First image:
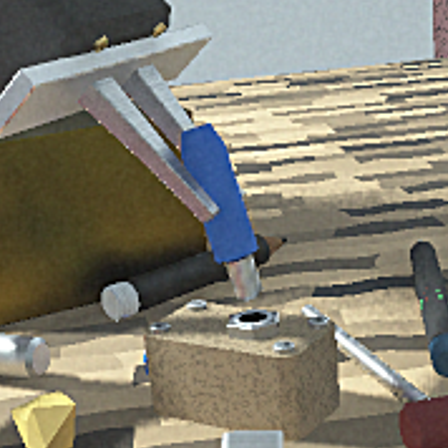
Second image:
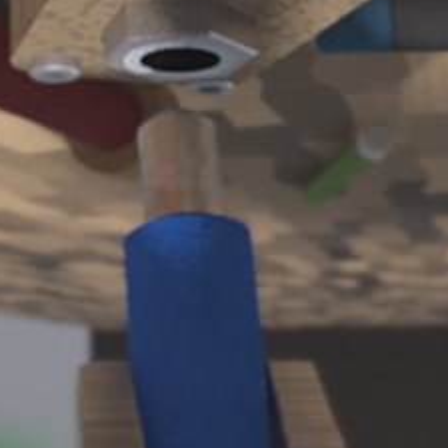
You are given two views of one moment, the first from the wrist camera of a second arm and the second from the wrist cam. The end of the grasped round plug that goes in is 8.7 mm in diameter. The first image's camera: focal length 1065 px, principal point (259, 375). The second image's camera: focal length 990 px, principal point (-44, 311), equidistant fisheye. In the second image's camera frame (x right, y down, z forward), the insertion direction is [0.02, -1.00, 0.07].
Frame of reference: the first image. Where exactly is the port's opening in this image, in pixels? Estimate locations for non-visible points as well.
(252, 317)
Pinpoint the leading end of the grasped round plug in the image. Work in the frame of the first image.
(251, 297)
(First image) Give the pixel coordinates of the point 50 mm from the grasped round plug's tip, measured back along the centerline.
(199, 139)
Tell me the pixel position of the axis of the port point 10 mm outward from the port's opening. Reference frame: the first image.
(250, 287)
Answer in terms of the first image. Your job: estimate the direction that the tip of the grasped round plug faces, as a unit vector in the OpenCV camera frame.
[0.30, 0.91, 0.28]
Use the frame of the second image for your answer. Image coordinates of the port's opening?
(180, 60)
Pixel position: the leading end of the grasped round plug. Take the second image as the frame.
(175, 122)
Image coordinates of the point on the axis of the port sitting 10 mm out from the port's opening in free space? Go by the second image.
(182, 147)
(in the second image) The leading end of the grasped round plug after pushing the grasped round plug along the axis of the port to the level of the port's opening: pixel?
(173, 60)
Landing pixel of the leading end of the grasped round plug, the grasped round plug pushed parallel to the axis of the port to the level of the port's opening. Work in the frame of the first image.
(252, 318)
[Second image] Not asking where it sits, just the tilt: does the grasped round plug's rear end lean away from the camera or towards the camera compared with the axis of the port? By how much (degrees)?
towards, 14°
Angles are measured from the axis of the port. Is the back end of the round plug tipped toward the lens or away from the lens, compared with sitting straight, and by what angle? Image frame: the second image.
Toward the lens, 14°
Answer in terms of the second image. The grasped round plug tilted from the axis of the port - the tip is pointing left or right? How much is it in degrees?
left, 4°
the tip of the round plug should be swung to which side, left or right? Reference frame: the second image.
right
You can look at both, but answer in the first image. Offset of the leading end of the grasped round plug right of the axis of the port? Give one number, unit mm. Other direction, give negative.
0.0
